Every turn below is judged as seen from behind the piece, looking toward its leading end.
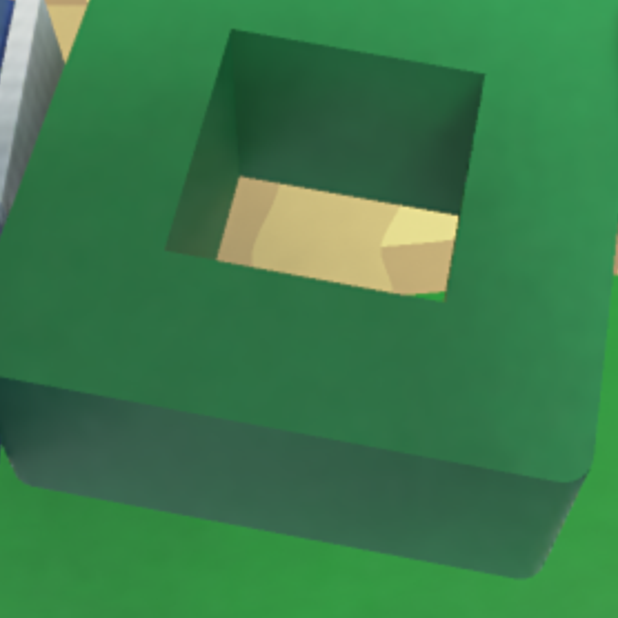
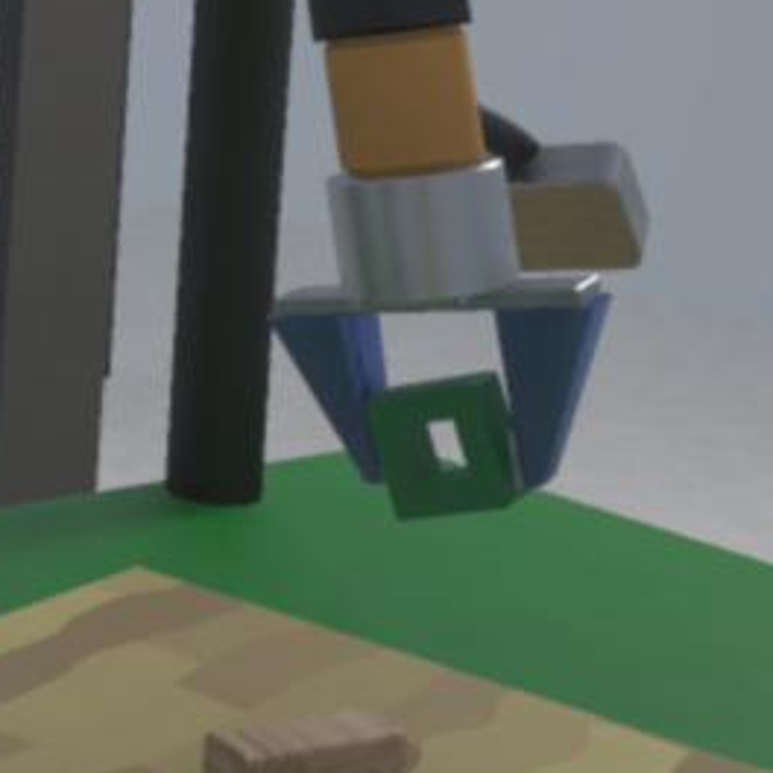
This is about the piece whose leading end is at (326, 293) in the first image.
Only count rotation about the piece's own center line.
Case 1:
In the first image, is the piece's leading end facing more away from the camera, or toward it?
Away
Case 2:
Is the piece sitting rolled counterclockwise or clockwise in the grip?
Clockwise
